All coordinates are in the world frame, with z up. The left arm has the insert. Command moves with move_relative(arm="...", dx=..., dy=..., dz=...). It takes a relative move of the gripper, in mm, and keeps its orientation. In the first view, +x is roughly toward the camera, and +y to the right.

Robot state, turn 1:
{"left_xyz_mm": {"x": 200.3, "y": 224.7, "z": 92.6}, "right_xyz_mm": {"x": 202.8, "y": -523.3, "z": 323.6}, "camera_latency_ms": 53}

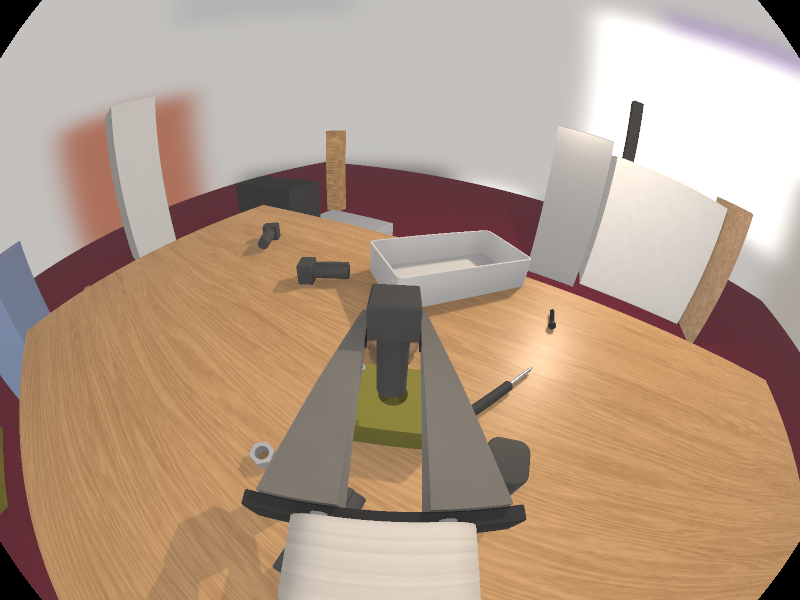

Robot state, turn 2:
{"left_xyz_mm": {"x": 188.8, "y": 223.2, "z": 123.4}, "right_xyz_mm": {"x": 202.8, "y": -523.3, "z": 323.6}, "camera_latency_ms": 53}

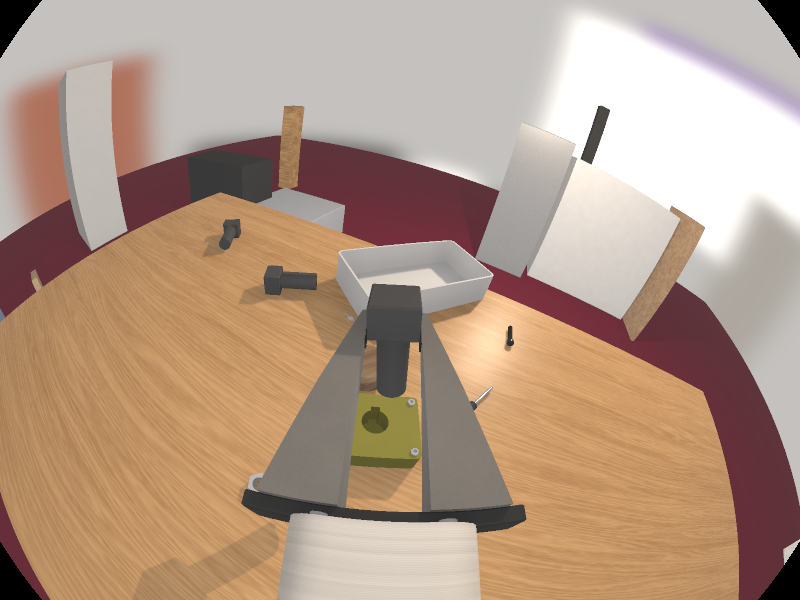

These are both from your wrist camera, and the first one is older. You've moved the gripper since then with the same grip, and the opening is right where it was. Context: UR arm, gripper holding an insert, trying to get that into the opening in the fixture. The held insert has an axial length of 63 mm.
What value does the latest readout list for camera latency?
53 ms
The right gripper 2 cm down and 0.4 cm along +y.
move_relative(arm="right", dx=0.0, dy=4.0, dz=-20.0)
